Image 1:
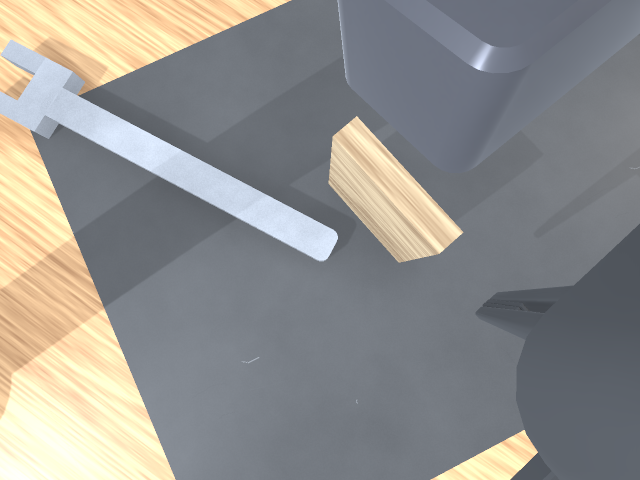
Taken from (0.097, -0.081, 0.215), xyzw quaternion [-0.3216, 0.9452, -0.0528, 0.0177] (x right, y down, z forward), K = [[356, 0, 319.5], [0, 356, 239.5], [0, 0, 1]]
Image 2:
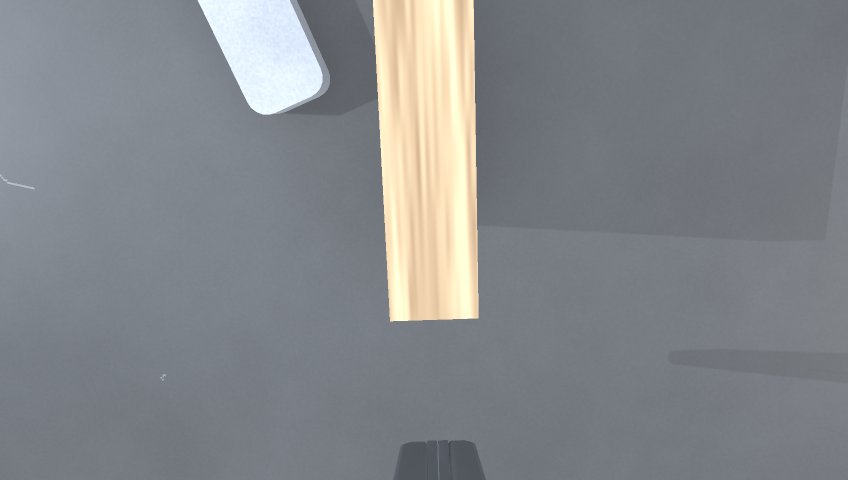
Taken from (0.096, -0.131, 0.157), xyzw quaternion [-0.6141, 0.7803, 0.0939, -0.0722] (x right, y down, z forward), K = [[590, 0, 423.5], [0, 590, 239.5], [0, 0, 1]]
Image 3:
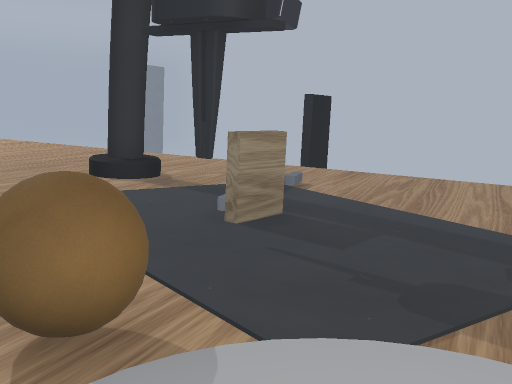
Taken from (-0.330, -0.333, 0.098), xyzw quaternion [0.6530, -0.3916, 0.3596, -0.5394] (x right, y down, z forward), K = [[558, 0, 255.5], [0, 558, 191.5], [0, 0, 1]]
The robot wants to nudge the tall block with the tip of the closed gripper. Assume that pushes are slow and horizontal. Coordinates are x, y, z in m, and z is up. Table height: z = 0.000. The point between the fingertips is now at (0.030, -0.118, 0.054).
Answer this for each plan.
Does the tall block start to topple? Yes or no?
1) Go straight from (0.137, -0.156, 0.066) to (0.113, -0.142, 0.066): Yes
